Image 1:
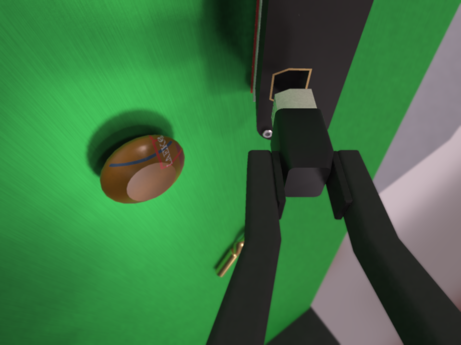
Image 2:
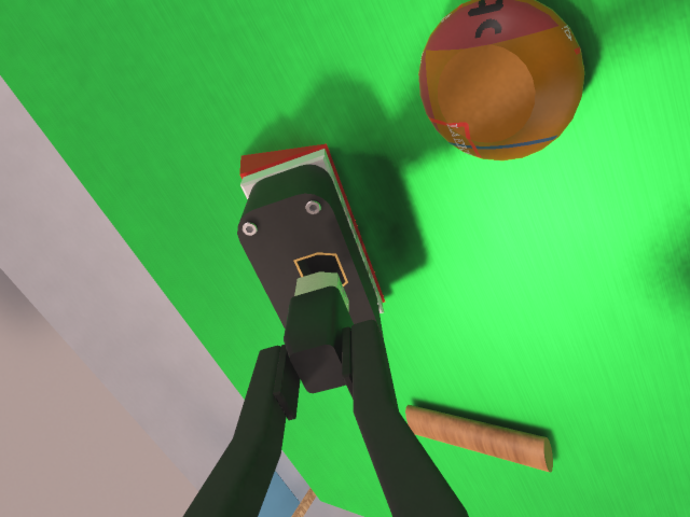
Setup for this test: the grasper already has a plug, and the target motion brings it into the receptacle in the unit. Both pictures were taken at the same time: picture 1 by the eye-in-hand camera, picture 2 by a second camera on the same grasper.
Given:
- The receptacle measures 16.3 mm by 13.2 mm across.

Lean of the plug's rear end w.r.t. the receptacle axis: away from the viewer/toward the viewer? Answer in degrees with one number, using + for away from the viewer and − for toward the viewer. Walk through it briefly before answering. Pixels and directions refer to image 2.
Tip at (324, 291)
30 mm back along its center line: (320, 352)
If it were straight, that would be at (324, 351)
The difference has a component of 1.1 px away from the viewer
At about 2.81 px/mm, that's 1.1 / 2.81 = 0.4 mm
Its rear end leans asin(0.4 / 30) = 1° that way, so its tip points toward the viewer
Answer: 1

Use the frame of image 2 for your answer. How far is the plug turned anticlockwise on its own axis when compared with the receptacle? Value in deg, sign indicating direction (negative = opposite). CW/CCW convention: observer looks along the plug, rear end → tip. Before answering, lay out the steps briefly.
Across its tip, its midline runs from (306, 297) to (343, 286)
Matched to the receptacle, that would run from (306, 297) to (343, 286)
So it's rolled about 0°
Answer: 0
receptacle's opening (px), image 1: (289, 87)
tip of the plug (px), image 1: (289, 105)
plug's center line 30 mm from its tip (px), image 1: (302, 166)
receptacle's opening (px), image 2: (322, 274)
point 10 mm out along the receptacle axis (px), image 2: (322, 290)
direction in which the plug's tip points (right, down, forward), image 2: [0.00, -0.50, 0.87]
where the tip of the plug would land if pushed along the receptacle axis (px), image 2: (324, 273)
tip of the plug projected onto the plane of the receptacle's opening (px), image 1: (287, 87)

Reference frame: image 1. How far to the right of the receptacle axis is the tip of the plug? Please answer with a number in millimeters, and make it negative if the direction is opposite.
-0.8

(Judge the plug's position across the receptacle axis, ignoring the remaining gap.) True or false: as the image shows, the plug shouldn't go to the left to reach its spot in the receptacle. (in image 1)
True
